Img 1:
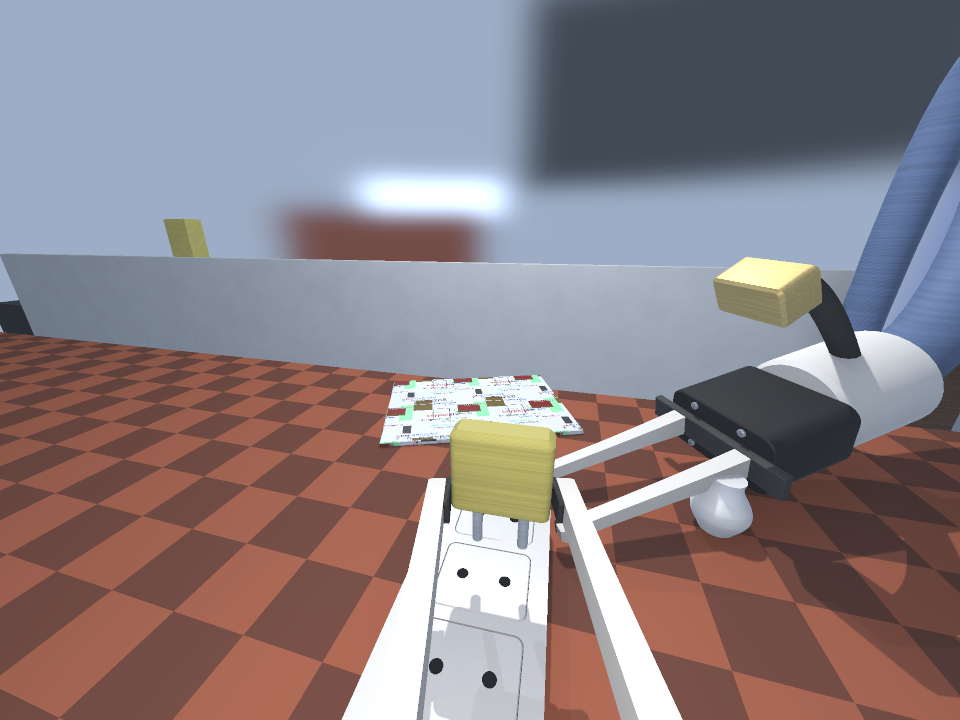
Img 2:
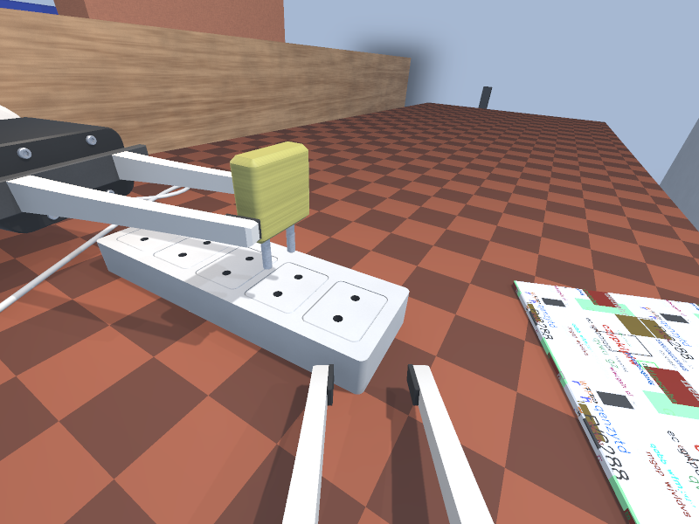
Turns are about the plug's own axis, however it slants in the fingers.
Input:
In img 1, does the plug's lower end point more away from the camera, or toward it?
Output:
away
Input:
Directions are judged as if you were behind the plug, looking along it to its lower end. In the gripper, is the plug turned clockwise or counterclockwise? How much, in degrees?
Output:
clockwise, 12°
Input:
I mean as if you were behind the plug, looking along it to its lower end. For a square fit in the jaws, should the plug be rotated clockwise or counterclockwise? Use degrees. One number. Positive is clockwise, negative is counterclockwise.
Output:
-12
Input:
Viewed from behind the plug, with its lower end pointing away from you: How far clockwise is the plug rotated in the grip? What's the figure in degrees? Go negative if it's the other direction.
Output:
12
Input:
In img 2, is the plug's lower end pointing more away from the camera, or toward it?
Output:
away
